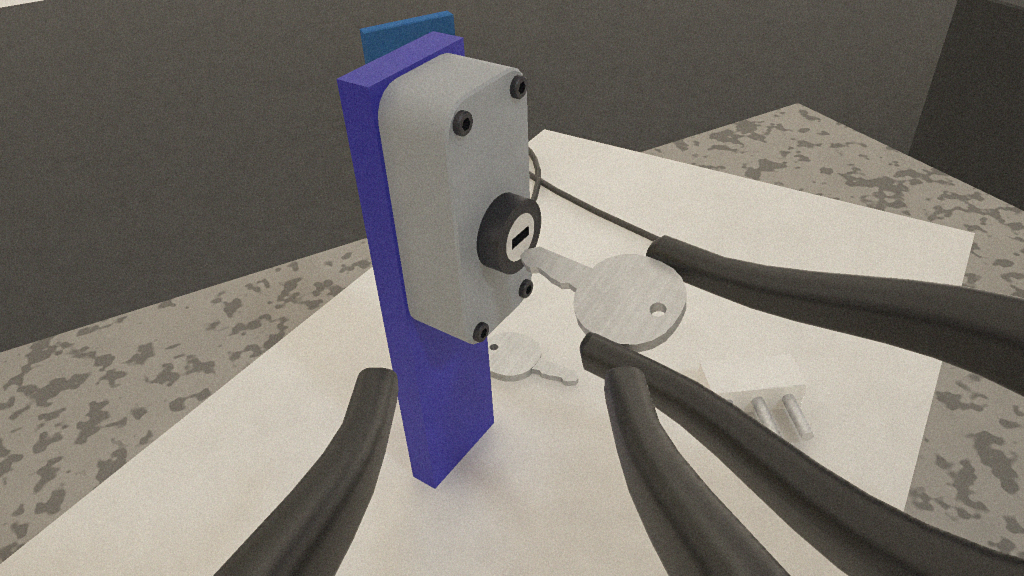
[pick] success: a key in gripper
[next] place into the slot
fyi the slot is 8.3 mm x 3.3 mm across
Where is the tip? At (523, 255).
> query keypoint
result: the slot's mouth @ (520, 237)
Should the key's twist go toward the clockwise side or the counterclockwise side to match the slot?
clockwise

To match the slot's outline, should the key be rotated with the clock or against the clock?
with

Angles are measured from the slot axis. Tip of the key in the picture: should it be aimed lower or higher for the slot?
lower

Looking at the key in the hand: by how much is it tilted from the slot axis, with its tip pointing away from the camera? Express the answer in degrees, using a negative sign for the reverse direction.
1

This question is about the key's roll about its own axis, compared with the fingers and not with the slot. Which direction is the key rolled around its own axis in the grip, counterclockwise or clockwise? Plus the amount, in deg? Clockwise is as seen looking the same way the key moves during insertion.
0°

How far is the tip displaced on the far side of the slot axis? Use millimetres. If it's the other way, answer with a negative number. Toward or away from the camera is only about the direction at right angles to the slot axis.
-3

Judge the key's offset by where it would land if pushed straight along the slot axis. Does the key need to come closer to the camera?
No.
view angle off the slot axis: 62°
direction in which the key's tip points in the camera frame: [-0.80, -0.37, 0.48]
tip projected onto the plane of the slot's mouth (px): (509, 250)
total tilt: 3°
